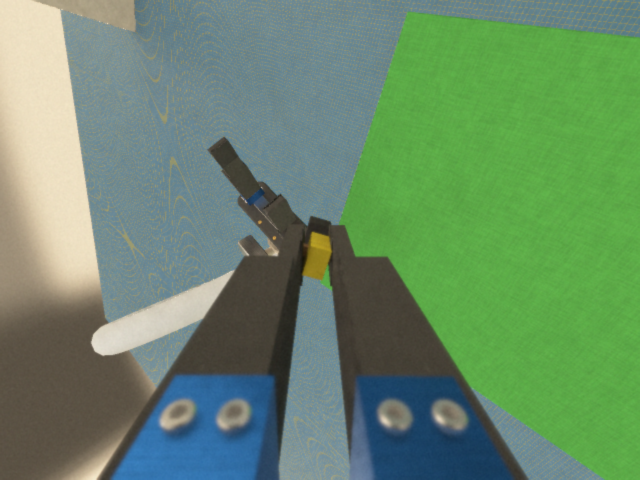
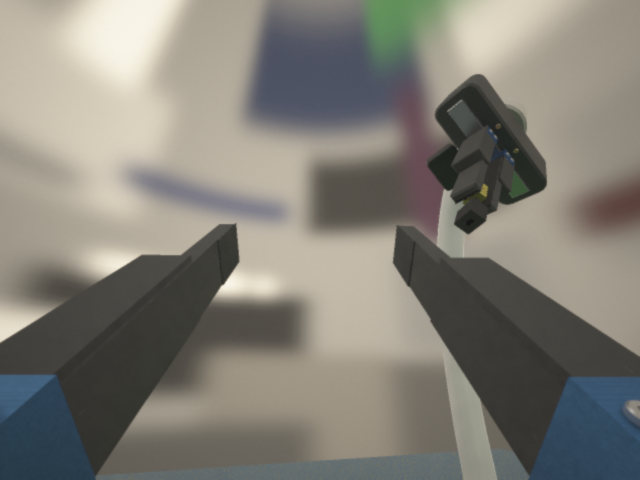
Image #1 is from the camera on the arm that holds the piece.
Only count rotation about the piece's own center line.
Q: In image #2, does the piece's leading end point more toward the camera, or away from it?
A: Toward
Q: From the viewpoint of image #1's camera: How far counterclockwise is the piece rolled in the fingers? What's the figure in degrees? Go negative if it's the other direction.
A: -15.9
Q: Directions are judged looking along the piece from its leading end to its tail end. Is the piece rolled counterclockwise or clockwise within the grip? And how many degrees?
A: 15.9° counterclockwise
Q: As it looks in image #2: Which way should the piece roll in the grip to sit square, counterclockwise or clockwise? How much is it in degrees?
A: 15.9° clockwise
